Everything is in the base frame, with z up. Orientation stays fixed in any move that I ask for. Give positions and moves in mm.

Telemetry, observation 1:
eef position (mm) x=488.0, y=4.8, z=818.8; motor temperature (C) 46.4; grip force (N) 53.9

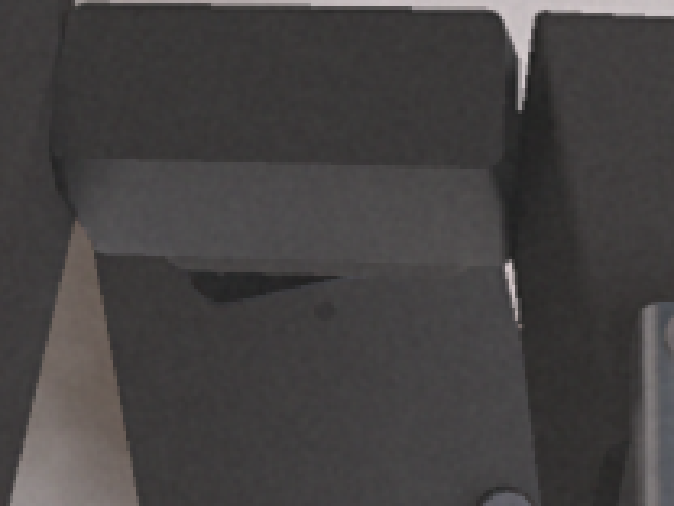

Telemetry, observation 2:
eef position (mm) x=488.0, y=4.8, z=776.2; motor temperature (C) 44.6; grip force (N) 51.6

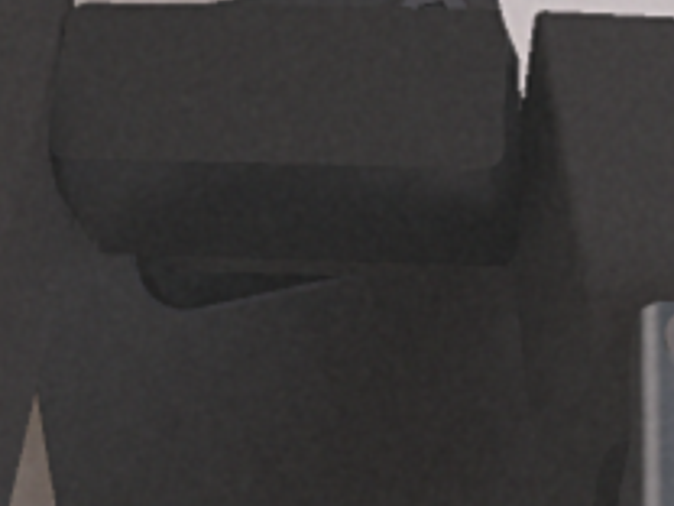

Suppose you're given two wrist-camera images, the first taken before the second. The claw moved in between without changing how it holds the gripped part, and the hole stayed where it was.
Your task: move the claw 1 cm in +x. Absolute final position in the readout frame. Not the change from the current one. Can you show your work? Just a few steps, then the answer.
Now at x=488.0, y=4.8, z=776.2
Move by x=10.0, y=0.0, z=0.0
x: 488.0 + 10.0 = 498.0
y: 4.8 + 0.0 = 4.8
z: 776.2 + 0.0 = 776.2
Answer: x=498.0, y=4.8, z=776.2
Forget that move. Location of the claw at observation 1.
x=488.0, y=4.8, z=818.8
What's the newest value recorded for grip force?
51.6 N
